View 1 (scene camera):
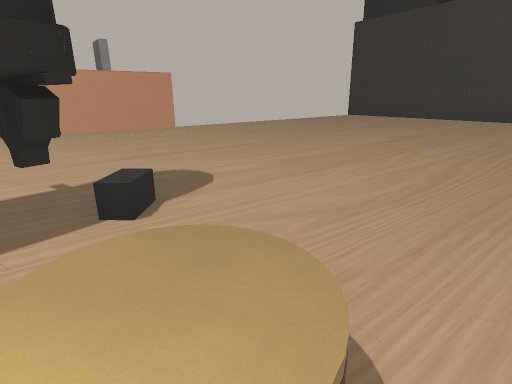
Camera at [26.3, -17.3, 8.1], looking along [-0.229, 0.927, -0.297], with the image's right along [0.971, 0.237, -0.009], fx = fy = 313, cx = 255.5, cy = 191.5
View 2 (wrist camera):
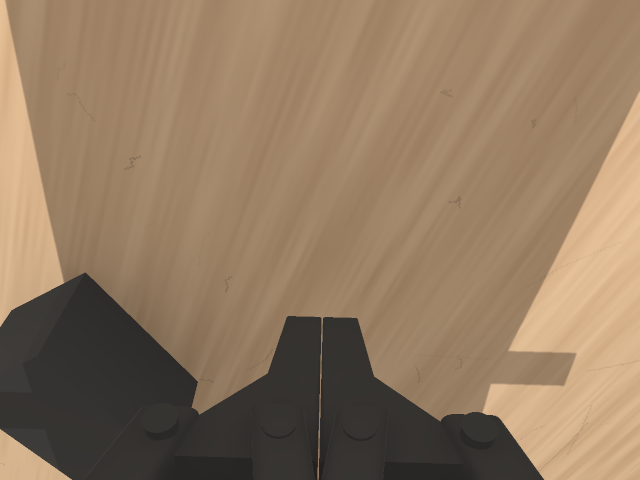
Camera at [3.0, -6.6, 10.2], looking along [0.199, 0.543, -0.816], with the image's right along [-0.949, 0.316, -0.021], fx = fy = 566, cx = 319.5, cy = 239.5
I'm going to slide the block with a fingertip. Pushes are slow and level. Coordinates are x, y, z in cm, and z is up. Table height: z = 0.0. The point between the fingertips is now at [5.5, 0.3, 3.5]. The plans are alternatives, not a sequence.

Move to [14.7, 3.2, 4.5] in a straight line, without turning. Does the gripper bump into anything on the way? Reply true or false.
false

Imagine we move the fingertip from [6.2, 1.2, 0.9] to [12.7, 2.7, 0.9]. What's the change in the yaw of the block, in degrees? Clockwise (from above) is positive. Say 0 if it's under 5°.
31

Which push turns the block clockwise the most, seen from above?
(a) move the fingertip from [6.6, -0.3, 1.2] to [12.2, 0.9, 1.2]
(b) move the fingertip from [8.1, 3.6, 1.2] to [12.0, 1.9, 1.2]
(b)
